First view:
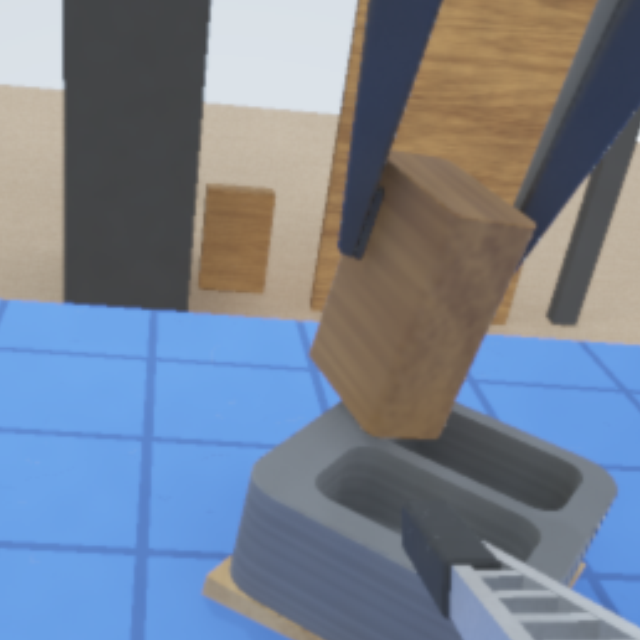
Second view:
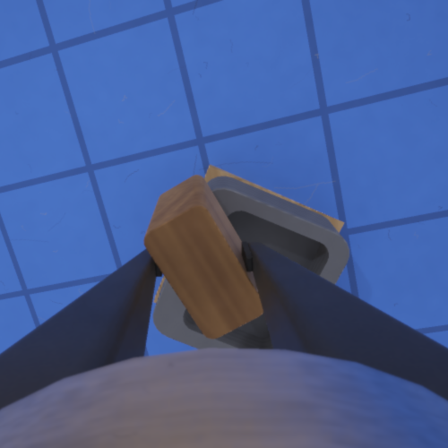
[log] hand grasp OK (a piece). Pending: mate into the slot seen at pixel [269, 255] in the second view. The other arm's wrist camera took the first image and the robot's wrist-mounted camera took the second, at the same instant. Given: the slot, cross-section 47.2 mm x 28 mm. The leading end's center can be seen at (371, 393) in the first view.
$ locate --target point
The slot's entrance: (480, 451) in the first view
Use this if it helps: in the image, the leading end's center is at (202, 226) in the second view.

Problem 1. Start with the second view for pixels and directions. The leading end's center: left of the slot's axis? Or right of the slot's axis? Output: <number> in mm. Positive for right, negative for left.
-27.4

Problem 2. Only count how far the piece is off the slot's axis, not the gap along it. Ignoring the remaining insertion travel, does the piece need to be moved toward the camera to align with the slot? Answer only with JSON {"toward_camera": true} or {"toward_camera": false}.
{"toward_camera": false}

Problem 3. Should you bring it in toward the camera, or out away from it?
Out away from it

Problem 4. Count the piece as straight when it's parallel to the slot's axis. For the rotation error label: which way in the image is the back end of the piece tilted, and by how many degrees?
Right, 4°

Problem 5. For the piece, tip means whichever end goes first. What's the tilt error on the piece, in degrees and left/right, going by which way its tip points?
4° left

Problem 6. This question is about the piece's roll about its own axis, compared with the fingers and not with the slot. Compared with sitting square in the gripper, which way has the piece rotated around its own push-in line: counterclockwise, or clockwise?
It has rotated counterclockwise, by 27 degrees.

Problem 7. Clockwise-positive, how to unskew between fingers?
+27°

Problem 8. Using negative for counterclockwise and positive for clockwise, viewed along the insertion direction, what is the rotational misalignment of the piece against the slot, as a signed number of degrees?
+37°

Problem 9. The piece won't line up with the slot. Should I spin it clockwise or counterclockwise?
Spin it 37° counterclockwise.
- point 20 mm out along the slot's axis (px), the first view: (510, 378)
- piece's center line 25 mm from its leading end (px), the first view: (406, 304)
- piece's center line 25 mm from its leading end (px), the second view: (203, 245)
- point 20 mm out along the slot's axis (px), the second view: (274, 274)
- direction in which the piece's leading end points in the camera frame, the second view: [-0.01, -0.29, 0.96]
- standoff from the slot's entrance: 1.4 mm
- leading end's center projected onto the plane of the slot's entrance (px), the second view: (202, 225)
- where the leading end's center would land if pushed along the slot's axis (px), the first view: (369, 398)
